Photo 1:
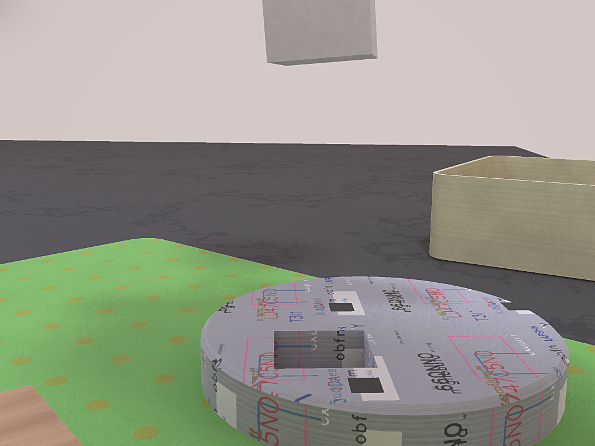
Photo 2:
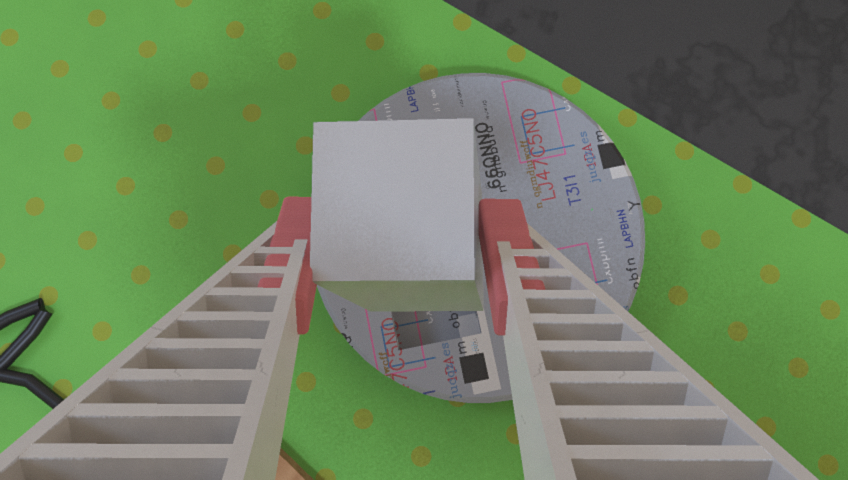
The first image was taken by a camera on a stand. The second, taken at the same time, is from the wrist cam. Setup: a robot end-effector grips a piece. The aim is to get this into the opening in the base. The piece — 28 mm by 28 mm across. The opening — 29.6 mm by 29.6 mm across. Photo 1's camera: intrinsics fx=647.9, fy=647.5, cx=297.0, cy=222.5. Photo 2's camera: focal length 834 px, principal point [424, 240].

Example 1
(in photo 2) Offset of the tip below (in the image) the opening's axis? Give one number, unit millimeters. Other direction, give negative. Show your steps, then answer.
Tip at [426, 255], opening at [431, 300]
Gap along the axis ≈ 85.7 mm
Pushed straight in, it lands at [430, 292]
Its miss has a component of 7.5 px up in the image
Scale that way ≈ 2.84 px/mm
Offset = 7.5 / 2.84 = 2.6 mm
Answer: -2.6

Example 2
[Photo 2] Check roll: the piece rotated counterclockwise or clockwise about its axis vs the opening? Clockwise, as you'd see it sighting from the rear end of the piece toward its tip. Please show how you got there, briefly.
Across its tip, its midline runs from [371, 255] to [483, 254]
Matched to the opening, that would run from [372, 266] to [481, 243]
So it's rolled about 12° clockwise
Answer: clockwise

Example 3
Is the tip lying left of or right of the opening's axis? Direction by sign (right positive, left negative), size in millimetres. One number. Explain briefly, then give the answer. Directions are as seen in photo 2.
Tip at [426, 255], opening at [431, 300]
Gap along the axis ≈ 85.7 mm
Pushed straight in, it lands at [430, 292]
Its miss has a component of 1.5 px left
Scale that way ≈ 2.85 px/mm
Offset = 1.5 / 2.85 = 0.5 mm
Answer: -0.5

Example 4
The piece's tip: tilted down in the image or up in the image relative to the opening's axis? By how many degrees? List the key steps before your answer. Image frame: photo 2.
Tip at [426, 255]
50 mm back along its center line: [403, 217]
If it were straight, that would be at [423, 214]
The difference has a component of 2.6 px down in the image
At about 5.14 px/mm, that's 2.6 / 5.14 = 0.5 mm
Its rear end leans asin(0.5 / 50) = 1° that way, so its tip points up in the image
Answer: 1° up

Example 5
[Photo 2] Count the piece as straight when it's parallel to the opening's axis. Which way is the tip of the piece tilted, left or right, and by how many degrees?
Right, 4 degrees

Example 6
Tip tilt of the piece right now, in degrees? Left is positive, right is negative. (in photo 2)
-4°
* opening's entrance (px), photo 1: [322, 348]
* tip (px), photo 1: [325, 60]
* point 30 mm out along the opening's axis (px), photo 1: [323, 253]
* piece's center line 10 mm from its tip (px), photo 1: [323, 23]
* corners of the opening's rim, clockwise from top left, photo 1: [274, 331], [364, 330], [378, 367], [274, 368]
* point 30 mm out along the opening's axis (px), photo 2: [430, 290]
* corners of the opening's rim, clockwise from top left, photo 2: [382, 267], [464, 251], [481, 333], [398, 350]
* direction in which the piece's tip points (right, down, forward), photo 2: [0.09, 0.16, 0.98]
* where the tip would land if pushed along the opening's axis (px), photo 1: [321, 344]

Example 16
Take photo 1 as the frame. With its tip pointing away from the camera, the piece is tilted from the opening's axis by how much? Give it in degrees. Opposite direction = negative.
0
